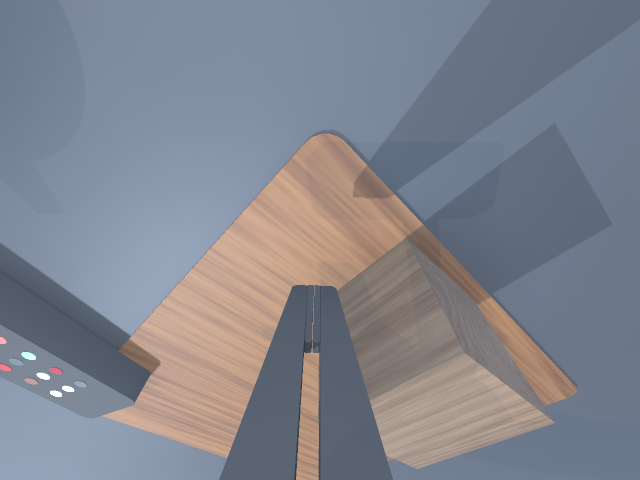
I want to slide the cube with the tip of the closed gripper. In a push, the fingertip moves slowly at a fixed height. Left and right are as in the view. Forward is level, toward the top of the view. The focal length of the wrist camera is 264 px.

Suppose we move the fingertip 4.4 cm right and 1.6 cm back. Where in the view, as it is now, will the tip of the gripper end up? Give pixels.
(420, 319)

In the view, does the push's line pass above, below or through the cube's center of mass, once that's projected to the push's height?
Above it

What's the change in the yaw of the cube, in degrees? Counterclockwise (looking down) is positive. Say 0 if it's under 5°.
-27
